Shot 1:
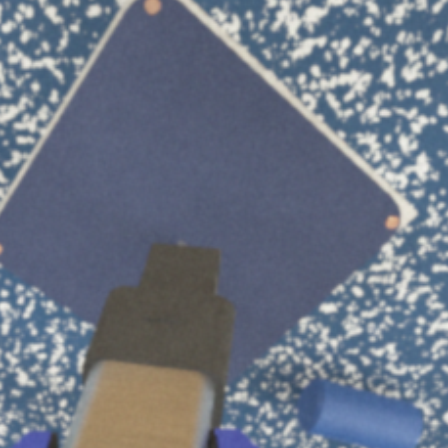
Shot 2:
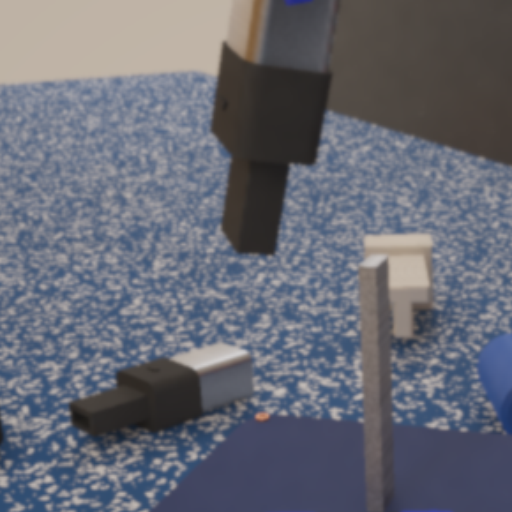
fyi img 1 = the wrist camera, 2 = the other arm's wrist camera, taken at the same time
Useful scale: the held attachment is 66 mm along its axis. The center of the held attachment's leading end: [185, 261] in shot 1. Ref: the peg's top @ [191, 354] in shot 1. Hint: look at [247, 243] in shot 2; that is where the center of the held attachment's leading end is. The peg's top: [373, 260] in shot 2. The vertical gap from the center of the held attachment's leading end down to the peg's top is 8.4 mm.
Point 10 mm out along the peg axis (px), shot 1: [192, 376]
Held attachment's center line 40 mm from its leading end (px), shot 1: [153, 396]
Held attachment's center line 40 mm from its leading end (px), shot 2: [275, 62]
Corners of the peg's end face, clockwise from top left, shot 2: [358, 265], [371, 254], [388, 255], [375, 266]
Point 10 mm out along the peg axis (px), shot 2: [372, 218]
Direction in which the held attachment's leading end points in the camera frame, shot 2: [-0.19, 0.89, 0.42]
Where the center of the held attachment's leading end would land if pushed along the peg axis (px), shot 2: [249, 279]
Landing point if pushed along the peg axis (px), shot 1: [185, 246]
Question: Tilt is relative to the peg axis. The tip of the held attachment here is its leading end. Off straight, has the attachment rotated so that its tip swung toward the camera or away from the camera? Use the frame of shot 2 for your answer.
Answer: Away from the camera
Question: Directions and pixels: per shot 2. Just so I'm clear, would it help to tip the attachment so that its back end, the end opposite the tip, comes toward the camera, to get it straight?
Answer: No
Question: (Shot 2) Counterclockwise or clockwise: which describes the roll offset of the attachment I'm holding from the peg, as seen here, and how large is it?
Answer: Counterclockwise, 37.6°.
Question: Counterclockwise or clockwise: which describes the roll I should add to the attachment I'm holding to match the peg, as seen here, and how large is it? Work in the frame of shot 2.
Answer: Clockwise, 37.6°.
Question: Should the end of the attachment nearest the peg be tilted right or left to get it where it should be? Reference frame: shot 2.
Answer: right
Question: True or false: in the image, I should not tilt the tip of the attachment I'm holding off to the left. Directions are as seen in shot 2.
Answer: True
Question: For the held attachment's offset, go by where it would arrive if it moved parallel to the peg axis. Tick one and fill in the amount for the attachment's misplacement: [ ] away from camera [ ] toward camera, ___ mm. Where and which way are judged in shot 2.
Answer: Toward camera, 12 mm
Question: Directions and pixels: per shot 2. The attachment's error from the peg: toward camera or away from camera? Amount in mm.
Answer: Toward camera, 12 mm.
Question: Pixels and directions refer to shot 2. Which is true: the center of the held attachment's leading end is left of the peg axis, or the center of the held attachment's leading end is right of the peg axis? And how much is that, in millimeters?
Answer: Left, 29 mm
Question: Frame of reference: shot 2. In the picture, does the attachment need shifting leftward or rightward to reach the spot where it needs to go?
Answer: It needs shifting rightward.
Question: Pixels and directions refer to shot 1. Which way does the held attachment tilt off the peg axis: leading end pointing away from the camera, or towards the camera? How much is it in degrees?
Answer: Towards, 10.1°
